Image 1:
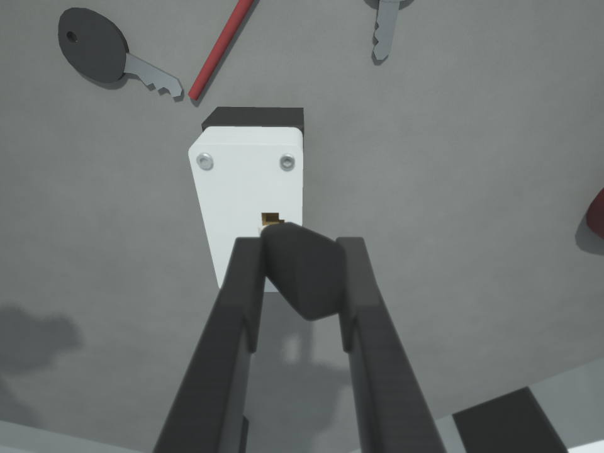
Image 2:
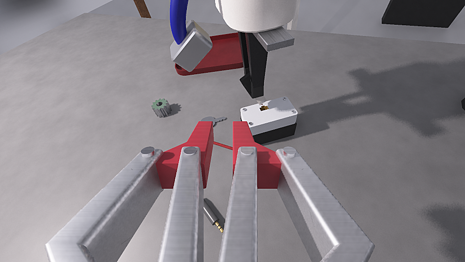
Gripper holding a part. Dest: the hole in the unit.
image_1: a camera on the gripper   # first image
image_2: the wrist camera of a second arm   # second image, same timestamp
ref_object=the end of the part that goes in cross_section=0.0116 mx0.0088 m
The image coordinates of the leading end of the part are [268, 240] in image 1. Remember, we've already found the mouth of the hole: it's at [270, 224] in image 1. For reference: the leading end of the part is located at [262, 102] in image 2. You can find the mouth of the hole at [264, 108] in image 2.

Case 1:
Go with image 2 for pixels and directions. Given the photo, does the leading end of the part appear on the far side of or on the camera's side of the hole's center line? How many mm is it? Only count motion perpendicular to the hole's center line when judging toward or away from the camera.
1 mm to the camera's side

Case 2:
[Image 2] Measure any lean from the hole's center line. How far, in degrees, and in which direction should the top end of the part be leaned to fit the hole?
31° to the right

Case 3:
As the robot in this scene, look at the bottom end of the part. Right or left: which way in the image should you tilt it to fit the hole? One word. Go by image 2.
left

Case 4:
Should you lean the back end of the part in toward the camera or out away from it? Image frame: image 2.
toward
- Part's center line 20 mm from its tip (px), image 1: [286, 254]
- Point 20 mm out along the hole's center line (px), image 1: [266, 258]
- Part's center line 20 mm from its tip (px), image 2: [255, 91]
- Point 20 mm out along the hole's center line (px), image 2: [264, 98]
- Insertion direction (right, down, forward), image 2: [0.11, 0.61, 0.78]
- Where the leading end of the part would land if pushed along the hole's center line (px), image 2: [262, 108]
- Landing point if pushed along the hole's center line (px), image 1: [271, 220]

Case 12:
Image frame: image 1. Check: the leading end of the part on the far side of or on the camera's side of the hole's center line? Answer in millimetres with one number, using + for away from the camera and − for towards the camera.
-2
